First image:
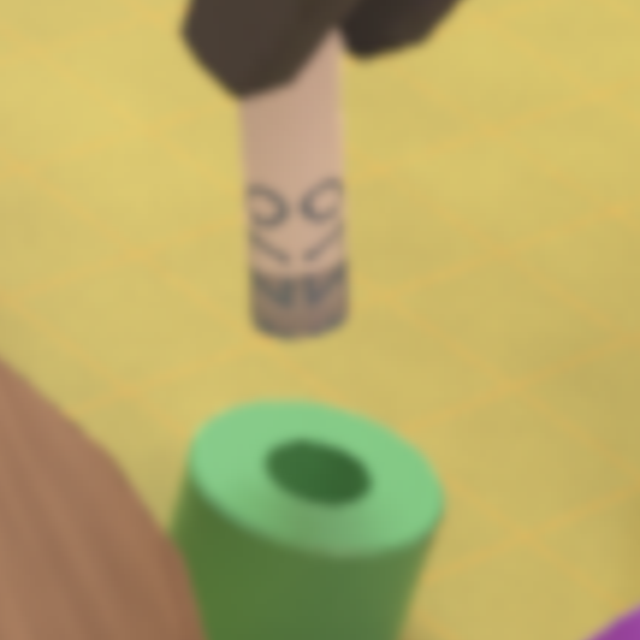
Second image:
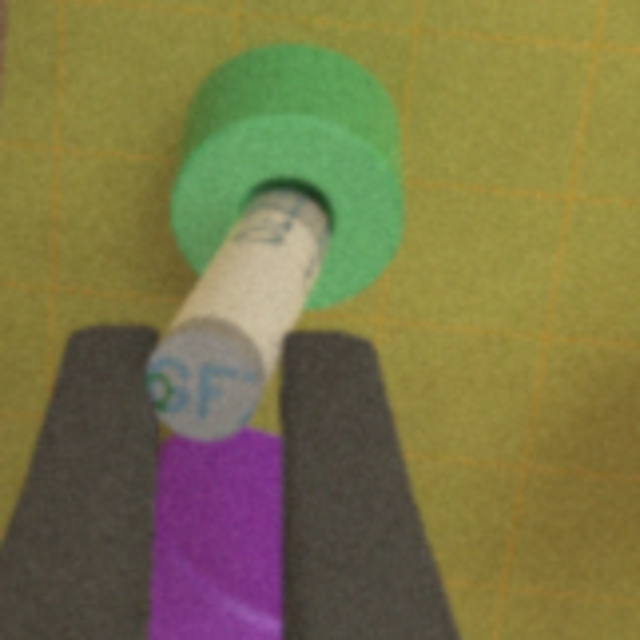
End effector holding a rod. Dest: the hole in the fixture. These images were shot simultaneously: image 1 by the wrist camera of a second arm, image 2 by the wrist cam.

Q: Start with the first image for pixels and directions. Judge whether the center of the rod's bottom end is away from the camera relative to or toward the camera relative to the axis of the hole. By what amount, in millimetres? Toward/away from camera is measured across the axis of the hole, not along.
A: 2.9 mm away
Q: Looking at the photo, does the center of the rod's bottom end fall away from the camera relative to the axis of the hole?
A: yes
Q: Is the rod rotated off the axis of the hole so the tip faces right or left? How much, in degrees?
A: 17° right
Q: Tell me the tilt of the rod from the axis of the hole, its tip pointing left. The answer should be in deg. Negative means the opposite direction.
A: -17
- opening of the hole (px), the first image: [318, 472]
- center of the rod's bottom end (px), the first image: [300, 315]
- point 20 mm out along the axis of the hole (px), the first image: [391, 237]
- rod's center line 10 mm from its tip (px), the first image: [293, 188]
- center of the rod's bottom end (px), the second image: [283, 235]
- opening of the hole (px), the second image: [286, 218]
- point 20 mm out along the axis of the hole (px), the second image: [277, 370]
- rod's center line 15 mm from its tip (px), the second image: [245, 305]
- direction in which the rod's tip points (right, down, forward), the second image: [0.24, -0.17, 0.96]
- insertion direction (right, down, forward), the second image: [0.09, -0.43, 0.90]
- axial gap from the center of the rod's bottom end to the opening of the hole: 10.5 mm
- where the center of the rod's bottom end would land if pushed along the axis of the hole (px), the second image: [287, 163]
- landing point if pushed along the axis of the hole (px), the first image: [264, 435]
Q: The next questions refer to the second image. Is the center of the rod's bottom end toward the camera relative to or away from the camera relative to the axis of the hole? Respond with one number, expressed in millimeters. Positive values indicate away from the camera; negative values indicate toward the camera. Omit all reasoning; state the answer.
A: -5.4
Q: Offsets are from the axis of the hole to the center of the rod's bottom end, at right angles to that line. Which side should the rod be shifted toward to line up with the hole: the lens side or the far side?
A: the far side
